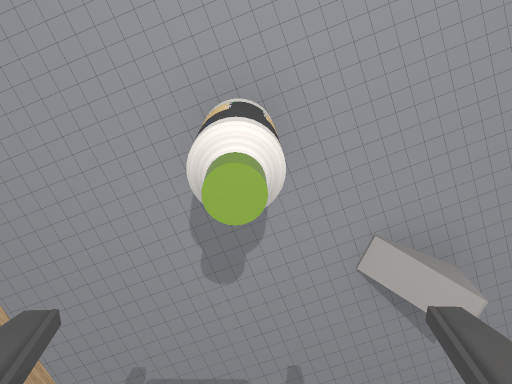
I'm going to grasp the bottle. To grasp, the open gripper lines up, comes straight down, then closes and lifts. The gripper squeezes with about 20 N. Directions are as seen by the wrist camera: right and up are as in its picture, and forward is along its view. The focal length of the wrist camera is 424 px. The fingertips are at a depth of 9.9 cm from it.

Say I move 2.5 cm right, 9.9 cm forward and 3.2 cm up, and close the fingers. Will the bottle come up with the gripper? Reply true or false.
false

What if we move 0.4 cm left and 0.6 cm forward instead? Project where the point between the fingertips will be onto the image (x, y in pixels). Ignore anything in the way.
[228, 307]
